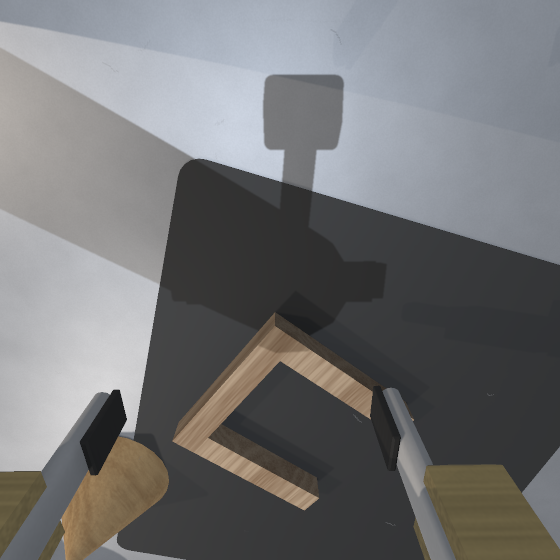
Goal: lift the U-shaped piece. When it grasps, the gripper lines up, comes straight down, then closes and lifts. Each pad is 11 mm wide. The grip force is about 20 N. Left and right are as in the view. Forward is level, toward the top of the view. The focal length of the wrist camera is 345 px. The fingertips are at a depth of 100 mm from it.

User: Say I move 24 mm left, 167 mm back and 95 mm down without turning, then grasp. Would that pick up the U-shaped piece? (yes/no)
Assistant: no

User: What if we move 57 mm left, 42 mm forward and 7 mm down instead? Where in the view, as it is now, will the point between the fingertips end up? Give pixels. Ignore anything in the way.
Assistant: [26, 257]

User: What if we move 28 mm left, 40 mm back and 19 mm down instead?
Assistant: [184, 447]
